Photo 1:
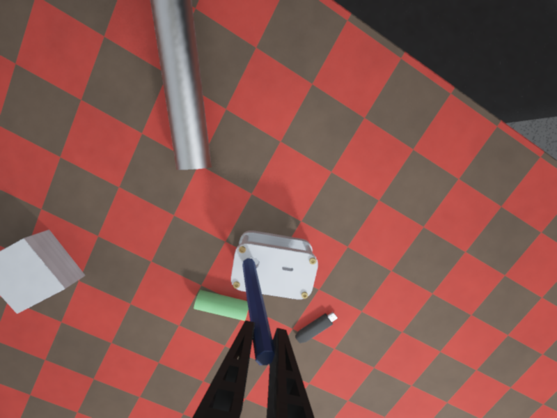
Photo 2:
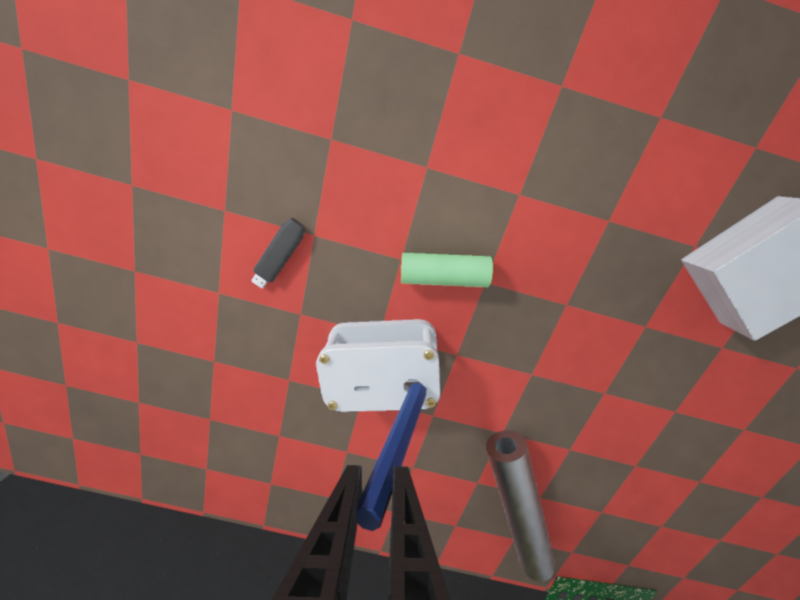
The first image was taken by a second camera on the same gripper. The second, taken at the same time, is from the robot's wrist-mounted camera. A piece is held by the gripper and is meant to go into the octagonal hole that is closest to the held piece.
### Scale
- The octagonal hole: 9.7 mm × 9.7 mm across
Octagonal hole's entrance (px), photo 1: (252, 263)
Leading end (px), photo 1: (248, 263)
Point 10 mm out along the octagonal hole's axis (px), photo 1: (251, 269)
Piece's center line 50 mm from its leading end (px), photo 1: (256, 309)
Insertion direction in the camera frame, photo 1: [-0.03, -0.23, 0.97]
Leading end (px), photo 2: (418, 390)
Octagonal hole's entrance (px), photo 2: (412, 387)
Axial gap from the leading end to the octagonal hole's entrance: 2.2 mm
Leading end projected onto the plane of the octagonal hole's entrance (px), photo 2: (418, 387)
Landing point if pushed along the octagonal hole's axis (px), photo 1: (248, 262)

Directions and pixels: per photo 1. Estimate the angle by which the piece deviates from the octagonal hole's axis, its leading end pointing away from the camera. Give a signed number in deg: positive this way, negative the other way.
-5.1

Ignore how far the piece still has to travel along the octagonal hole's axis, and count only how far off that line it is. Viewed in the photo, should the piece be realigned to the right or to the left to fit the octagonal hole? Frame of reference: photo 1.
Right

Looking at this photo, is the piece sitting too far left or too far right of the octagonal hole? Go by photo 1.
It's sitting too far left.

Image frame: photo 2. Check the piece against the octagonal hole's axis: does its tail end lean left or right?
Left

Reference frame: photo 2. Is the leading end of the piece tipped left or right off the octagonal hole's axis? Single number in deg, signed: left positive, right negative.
-12.7

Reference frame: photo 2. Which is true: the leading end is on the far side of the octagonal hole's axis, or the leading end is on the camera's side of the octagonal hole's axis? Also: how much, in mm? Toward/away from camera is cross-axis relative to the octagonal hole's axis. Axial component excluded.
Far side, 0.4 mm
